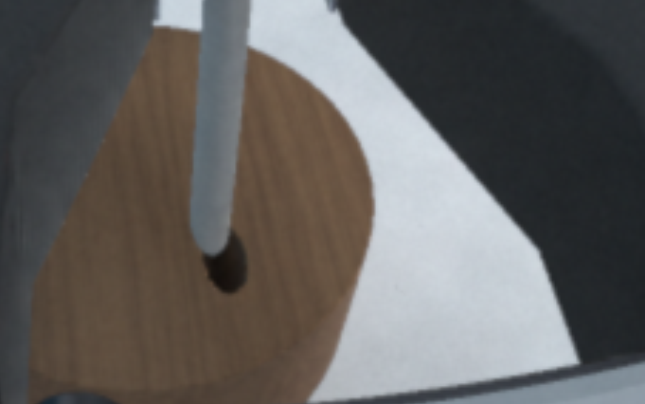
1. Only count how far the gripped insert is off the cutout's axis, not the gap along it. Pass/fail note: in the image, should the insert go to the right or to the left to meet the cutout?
To the right
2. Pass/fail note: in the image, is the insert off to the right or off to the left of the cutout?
Off to the left
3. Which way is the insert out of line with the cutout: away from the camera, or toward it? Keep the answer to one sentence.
It is out of line toward the camera.
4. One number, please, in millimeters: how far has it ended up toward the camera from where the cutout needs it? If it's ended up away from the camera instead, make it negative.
+1.5 mm
